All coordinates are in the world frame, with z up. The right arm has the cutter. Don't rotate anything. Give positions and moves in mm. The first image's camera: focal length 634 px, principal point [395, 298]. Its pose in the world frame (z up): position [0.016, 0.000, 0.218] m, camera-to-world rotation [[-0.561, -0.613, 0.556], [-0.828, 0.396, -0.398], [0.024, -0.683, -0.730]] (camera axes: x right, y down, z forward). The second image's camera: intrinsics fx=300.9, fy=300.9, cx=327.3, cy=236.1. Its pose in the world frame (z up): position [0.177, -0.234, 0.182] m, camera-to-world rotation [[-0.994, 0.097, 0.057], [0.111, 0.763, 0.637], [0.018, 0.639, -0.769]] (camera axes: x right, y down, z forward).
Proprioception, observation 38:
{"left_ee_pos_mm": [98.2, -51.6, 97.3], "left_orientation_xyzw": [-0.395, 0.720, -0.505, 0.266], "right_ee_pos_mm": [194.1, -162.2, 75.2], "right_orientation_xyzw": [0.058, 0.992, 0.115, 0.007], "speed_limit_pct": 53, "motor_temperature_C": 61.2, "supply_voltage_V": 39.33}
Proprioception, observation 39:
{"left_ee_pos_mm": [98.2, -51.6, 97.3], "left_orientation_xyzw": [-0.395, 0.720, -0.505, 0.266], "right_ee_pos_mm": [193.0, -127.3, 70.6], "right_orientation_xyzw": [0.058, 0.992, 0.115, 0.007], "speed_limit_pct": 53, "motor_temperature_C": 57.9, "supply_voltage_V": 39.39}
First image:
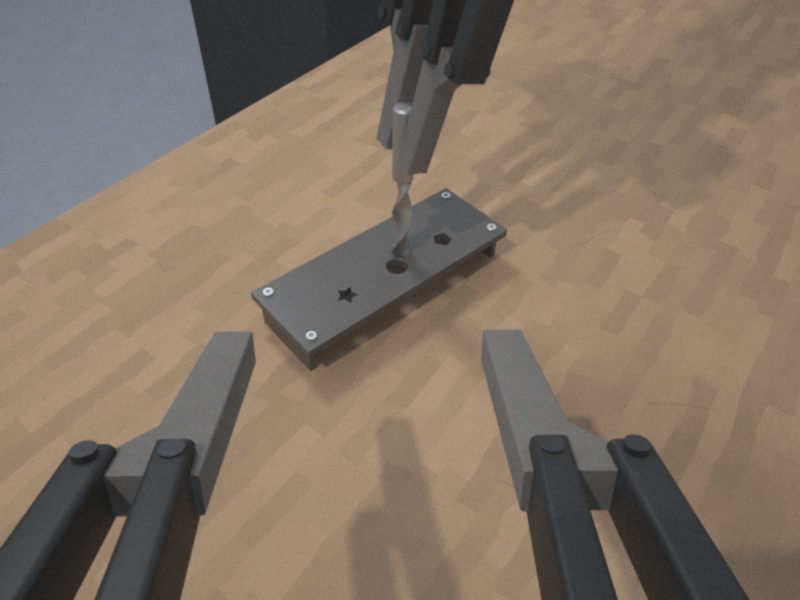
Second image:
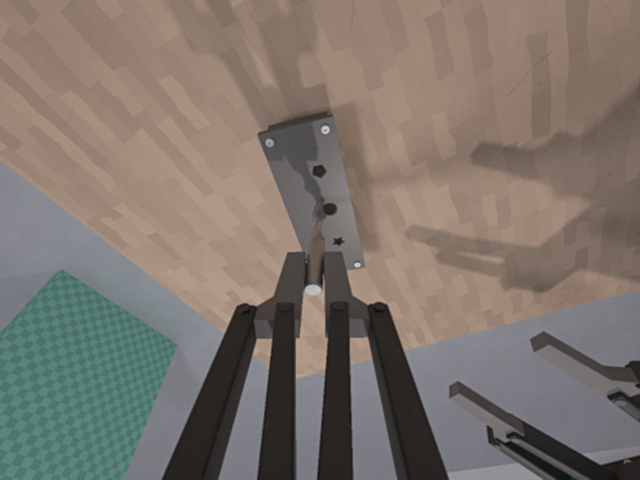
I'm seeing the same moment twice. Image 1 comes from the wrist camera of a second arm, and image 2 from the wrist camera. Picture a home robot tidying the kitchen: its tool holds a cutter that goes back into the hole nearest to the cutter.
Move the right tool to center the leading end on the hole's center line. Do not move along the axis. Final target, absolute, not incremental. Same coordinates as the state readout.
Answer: [187.5, -121.3, 70.6]
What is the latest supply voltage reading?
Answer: 39.39 V
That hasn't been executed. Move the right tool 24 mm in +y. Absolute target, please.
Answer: [193.0, -103.3, 70.6]
